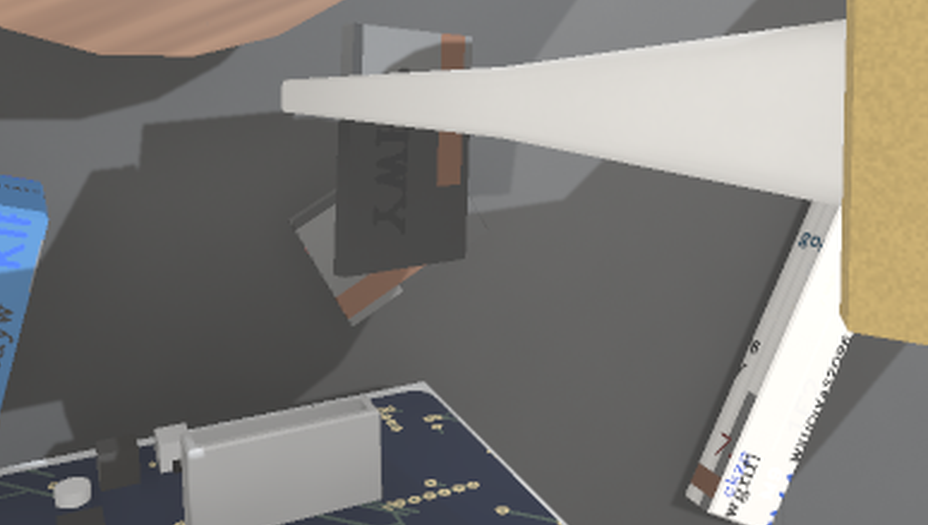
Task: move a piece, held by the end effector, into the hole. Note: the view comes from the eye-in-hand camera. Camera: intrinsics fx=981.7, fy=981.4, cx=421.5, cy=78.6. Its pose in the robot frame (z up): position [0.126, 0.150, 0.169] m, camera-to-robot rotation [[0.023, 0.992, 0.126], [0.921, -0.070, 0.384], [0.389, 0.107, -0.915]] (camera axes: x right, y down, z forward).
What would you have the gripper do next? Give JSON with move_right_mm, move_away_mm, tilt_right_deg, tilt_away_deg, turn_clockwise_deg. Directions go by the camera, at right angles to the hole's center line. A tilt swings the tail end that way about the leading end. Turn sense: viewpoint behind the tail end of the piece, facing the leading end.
{"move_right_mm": -17.7, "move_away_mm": 8.4, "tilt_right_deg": -4, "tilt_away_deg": -8, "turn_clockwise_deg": 26}

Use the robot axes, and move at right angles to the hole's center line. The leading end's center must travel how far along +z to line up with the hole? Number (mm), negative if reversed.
-13.3

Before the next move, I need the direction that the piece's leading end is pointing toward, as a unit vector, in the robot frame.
[0.99, -0.11, 0.12]

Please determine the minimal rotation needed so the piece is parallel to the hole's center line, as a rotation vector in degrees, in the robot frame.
[0, 7, 6]

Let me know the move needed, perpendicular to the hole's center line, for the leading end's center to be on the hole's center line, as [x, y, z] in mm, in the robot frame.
[0.0, -14.4, -13.3]
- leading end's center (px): (403, 267)
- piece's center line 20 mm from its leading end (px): (408, 118)
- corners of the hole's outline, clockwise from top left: (190, 434), (360, 399), (368, 408), (195, 445)
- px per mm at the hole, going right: 7.0
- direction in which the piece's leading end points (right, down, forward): [-0.03, 1.00, -0.02]
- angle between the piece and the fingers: 90.0°
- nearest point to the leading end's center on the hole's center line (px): (274, 255)
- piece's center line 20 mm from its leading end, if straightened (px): (399, 120)
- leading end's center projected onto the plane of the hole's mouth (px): (408, 441)
